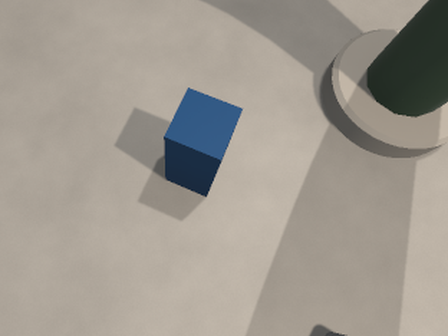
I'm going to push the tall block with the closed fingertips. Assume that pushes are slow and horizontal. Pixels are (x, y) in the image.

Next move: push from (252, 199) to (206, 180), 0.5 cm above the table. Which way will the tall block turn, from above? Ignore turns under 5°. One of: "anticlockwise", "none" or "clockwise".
clockwise
